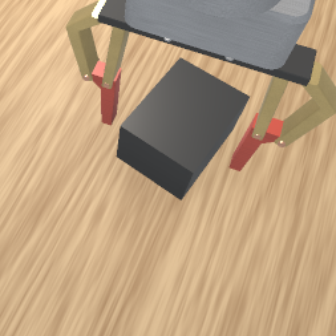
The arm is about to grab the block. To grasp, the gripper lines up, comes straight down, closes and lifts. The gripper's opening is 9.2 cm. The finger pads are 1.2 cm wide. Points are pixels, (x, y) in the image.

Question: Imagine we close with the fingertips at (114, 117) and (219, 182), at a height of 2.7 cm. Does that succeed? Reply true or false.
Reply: true
